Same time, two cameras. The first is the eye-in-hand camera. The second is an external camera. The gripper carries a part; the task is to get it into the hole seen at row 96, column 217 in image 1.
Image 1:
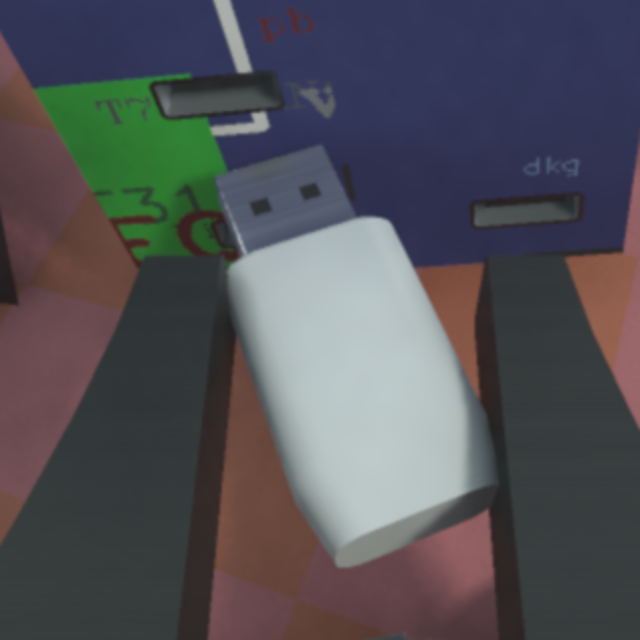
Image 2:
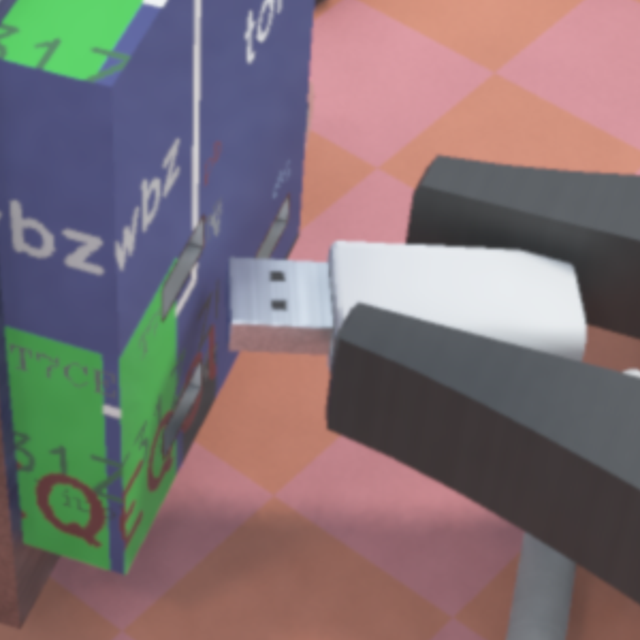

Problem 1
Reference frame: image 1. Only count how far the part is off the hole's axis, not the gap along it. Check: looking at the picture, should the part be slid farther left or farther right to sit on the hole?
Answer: Farther left
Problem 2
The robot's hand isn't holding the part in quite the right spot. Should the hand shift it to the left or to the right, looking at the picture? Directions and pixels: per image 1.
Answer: It should shift it to the left.
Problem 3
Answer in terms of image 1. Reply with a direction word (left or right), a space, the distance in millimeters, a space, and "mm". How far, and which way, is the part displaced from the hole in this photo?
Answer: right 6.2 mm
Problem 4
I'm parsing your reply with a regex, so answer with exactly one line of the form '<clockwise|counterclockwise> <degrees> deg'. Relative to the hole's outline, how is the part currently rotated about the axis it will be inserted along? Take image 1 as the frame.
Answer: clockwise 7 deg
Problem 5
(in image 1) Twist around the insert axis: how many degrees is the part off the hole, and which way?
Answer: 7°, clockwise
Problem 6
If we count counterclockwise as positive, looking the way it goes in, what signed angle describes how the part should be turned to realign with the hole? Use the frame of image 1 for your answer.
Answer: 7°
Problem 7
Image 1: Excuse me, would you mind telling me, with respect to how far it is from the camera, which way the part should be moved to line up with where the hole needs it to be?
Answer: Nearer the camera
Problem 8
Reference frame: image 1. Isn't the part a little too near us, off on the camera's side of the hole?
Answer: No
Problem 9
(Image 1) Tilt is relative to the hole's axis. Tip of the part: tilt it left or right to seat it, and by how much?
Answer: Right by 21°
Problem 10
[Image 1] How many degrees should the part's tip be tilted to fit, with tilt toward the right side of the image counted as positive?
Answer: 21°
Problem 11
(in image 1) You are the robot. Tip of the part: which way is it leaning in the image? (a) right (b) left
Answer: b
